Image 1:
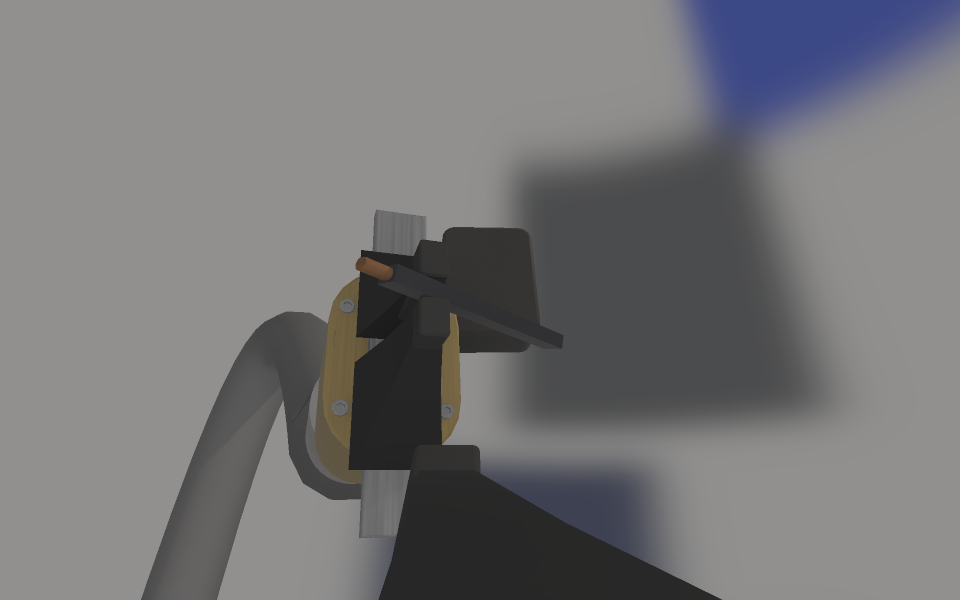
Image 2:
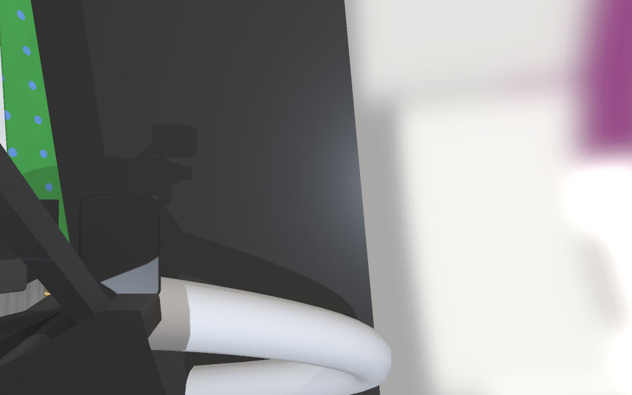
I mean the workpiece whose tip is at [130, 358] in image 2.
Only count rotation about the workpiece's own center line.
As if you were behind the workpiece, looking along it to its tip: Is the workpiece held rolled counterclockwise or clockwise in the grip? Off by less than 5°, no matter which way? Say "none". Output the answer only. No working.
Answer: Counterclockwise
